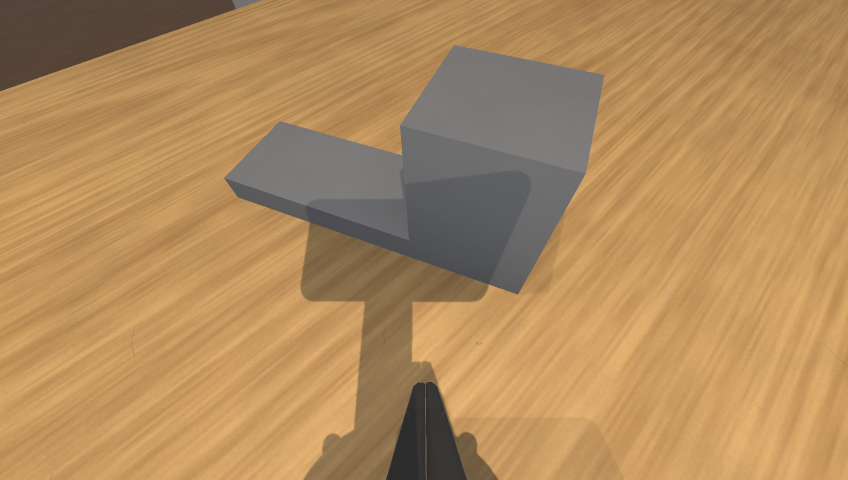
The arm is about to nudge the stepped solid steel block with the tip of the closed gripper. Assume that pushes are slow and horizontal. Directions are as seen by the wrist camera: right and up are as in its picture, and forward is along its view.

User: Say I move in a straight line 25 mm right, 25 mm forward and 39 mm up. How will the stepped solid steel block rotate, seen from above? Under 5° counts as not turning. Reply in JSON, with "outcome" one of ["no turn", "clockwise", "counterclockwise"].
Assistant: {"outcome": "counterclockwise"}

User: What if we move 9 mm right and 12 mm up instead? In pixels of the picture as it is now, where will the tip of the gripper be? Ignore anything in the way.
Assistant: [460, 341]

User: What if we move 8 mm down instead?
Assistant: [426, 416]
